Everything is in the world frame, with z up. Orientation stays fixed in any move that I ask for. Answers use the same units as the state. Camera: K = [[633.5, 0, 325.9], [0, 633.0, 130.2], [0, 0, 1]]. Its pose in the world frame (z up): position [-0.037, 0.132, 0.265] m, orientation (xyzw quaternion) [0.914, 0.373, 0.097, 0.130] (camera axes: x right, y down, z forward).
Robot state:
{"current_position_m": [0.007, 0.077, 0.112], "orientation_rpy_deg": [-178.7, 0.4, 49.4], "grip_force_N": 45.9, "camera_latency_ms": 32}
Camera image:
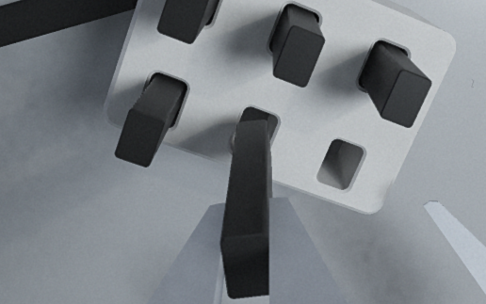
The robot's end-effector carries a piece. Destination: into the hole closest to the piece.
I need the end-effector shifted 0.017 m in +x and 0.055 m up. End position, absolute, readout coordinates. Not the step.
[0.024, 0.077, 0.167]
